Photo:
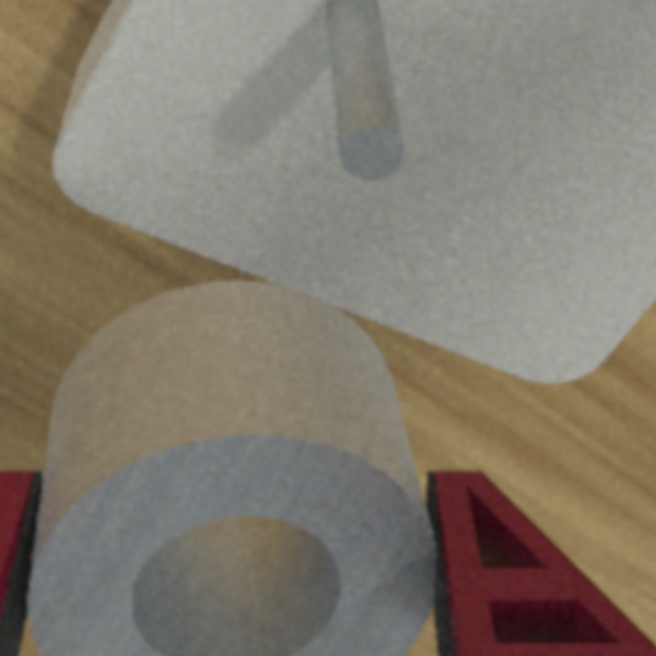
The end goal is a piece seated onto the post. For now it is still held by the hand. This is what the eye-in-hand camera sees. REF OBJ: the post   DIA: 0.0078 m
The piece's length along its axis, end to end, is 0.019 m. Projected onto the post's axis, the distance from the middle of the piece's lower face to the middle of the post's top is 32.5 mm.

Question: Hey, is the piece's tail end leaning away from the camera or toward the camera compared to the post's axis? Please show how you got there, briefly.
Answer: Leading end at (225, 422)
10 mm back along its center line: (231, 505)
If it were straight, that would be at (222, 513)
The difference has a component of 6.8 px toward the camera
At about 7.78 px/mm, that's 6.8 / 7.78 = 0.9 mm
Its tail end leans asin(0.9 / 10) = 5° that way, so its leading end points away from the camera
Answer: toward
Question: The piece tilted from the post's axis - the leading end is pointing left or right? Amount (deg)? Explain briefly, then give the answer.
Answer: Leading end at (225, 422)
10 mm back along its center line: (231, 505)
If it were straight, that would be at (222, 513)
The difference has a component of 9.9 px right
At about 11.28 px/mm, that's 9.9 / 11.28 = 0.9 mm
Its tail end leans asin(0.9 / 10) = 5° that way, so its leading end points left
Answer: 5 degrees left
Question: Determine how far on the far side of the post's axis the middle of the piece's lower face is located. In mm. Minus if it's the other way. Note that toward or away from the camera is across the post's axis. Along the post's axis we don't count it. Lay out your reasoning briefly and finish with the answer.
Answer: Leading end at (225, 422), post at (372, 154)
Gap along the axis ≈ 32.5 mm
Pushed straight on, it lands at (235, 208)
Its miss has a component of 47.7 px away from the camera
Scale that way ≈ 6.72 px/mm
Offset = 47.7 / 6.72 = 7.1 mm
Answer: 7.1
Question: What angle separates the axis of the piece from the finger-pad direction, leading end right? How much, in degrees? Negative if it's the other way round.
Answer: -6
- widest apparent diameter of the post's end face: 65 px
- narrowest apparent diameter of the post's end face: 53 px
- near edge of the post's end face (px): (372, 127)
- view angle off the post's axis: 36 degrees
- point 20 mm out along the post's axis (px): (387, 269)
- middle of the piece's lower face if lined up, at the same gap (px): (399, 360)
